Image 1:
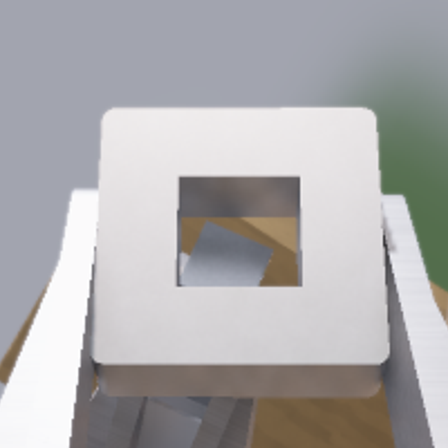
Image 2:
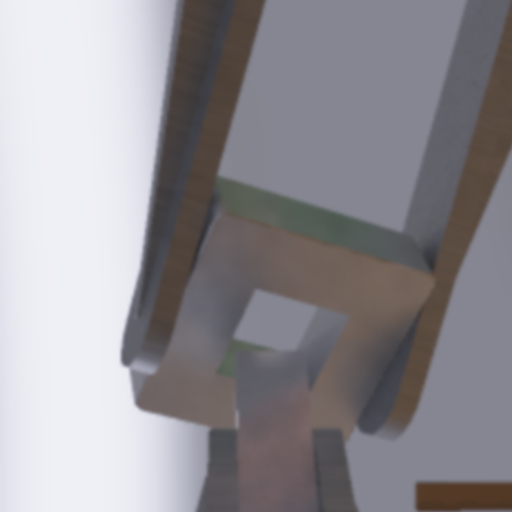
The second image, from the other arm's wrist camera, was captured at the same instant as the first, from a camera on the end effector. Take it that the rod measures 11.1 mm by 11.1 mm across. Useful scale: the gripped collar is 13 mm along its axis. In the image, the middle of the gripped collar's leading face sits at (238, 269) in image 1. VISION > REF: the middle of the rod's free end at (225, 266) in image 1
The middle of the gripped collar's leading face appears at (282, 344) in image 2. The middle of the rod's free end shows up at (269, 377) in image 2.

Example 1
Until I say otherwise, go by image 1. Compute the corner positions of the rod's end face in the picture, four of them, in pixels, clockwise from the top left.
(206, 220), (273, 249), (245, 313), (177, 283)

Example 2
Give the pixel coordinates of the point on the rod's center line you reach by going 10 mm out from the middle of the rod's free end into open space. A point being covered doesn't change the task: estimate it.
(233, 242)

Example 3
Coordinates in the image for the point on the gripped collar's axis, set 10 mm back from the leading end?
(239, 238)

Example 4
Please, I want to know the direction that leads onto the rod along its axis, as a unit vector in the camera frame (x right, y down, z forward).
[-0.09, 0.39, 0.92]

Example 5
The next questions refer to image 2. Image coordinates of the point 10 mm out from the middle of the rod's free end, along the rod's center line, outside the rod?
(268, 341)

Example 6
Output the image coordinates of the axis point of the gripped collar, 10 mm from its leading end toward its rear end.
(272, 312)

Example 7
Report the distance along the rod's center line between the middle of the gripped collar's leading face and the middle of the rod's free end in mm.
6 mm

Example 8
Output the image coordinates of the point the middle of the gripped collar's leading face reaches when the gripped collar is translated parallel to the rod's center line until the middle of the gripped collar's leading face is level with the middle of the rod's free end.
(283, 367)

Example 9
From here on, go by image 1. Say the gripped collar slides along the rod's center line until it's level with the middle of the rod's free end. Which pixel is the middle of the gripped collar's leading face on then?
(234, 283)

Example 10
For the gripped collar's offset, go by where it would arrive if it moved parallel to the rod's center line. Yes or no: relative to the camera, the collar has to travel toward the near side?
No

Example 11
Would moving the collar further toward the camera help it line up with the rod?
No

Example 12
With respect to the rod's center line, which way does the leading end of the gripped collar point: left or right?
right

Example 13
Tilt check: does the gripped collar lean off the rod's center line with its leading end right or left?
right

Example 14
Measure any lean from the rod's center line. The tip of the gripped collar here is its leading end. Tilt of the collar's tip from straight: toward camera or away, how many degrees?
Toward, 3°

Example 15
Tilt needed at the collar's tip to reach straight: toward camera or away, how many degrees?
Away, 3°

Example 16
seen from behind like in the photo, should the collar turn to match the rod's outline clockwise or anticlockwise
clockwise

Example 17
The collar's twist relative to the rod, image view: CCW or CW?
CCW

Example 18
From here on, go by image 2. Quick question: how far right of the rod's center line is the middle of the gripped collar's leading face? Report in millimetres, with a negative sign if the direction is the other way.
2
